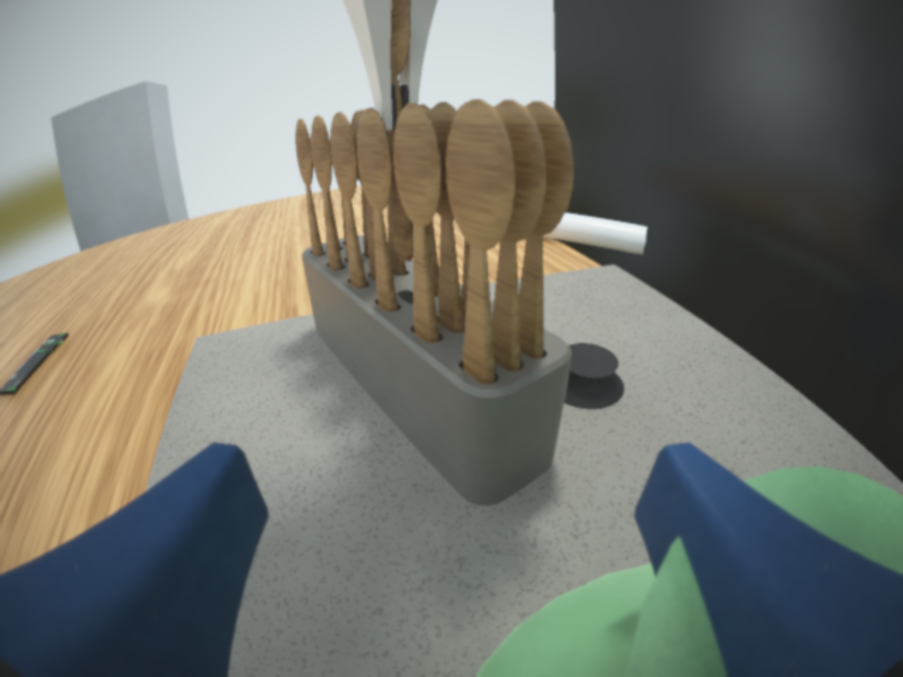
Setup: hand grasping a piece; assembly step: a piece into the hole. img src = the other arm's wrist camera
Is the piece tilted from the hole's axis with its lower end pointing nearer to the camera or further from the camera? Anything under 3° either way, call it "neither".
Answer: neither

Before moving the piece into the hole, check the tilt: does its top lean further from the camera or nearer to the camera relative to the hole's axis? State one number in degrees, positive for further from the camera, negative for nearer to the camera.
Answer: 0

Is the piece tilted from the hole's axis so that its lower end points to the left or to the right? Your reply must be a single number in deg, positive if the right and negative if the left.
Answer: 0

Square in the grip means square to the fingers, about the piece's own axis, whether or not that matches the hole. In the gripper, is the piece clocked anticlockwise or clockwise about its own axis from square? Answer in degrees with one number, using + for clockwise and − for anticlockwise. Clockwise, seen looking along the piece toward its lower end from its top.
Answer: 2

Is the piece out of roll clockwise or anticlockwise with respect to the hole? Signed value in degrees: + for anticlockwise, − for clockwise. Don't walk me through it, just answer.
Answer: 0
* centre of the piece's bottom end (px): x=405, y=258
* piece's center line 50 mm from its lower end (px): x=397, y=143
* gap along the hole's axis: 17.9 mm
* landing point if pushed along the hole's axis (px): x=408, y=295
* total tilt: 0°
